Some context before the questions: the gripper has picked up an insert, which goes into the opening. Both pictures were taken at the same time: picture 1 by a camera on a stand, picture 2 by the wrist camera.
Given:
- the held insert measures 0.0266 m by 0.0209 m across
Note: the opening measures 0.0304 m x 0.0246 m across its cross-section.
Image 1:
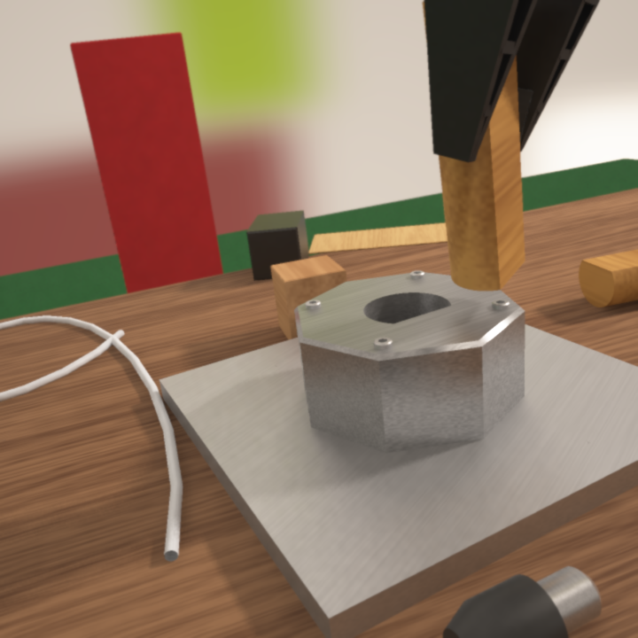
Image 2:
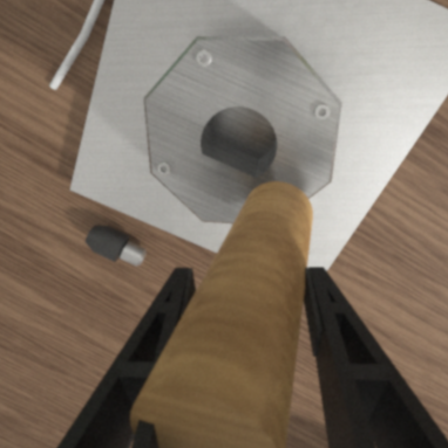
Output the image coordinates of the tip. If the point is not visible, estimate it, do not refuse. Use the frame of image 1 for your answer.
[491, 272]
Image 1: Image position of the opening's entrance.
[406, 307]
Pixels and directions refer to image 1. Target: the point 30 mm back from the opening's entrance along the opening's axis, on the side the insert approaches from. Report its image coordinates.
[401, 223]
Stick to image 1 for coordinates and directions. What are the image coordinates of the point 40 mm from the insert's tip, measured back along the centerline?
[482, 156]
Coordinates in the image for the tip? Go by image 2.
[278, 213]
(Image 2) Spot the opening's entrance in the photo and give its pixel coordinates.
[238, 145]
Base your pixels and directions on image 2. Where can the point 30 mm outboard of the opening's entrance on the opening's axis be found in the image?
[228, 171]
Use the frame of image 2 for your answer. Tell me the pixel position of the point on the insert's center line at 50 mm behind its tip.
[249, 299]
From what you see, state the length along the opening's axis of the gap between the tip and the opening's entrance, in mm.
10.1 mm
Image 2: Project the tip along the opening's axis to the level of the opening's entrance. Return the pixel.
[277, 202]
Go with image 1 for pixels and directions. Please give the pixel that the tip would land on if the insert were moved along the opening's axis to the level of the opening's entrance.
[491, 300]
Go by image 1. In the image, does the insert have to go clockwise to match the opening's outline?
Yes.
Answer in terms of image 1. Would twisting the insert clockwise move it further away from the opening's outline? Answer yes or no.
No
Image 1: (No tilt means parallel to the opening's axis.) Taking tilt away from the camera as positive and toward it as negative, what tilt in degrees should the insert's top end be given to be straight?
+8°
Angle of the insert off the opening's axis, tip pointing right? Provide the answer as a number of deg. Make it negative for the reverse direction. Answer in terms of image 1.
3
